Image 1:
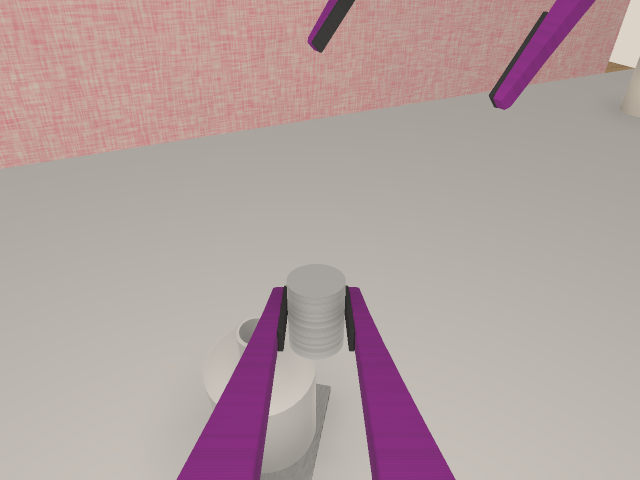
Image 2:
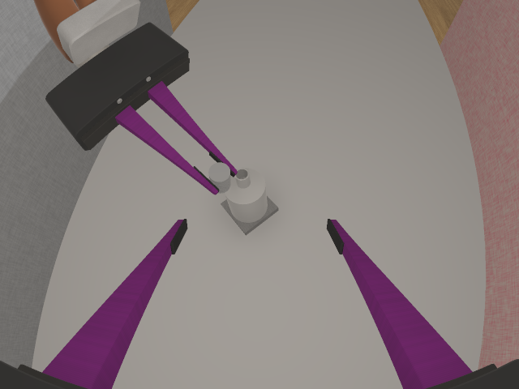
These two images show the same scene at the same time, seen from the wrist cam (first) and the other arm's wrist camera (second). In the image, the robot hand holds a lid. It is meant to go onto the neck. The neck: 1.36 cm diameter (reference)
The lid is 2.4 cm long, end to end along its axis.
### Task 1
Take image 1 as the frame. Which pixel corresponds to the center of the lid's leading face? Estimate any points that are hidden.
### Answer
x=316, y=340
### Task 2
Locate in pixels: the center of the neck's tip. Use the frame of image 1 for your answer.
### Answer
x=255, y=331
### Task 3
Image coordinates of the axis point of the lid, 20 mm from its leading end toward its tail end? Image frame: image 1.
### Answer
x=316, y=291
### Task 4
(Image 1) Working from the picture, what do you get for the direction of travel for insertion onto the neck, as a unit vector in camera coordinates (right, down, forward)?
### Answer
[-0.01, 0.75, 0.66]
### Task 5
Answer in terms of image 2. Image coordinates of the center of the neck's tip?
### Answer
x=241, y=174
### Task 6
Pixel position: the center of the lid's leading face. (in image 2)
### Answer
x=220, y=184
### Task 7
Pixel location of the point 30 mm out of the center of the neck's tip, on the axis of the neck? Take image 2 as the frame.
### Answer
x=237, y=154
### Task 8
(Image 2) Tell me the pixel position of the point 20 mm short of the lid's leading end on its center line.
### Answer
x=219, y=174
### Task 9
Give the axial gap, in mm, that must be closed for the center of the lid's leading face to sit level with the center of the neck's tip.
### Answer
3.0 mm
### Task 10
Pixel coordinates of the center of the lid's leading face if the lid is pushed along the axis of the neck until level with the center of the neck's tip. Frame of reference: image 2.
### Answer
x=221, y=186
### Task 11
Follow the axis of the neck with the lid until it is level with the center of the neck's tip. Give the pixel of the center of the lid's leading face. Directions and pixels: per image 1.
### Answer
x=316, y=346
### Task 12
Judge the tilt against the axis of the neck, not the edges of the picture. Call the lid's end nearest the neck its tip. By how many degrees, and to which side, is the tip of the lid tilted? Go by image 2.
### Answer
6.5° to the left
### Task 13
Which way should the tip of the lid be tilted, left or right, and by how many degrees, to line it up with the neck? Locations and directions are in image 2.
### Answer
Right, 6.5 degrees
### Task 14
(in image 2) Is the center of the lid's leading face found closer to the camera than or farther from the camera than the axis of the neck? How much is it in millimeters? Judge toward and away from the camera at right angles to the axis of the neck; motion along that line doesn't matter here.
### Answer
closer, 6.3 mm
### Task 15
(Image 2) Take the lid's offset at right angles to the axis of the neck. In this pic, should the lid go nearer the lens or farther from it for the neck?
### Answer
Farther
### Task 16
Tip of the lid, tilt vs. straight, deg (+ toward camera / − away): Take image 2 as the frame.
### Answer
-9.4°
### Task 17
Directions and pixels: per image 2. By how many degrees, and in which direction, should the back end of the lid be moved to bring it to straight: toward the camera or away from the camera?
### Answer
9.4°, away from the camera
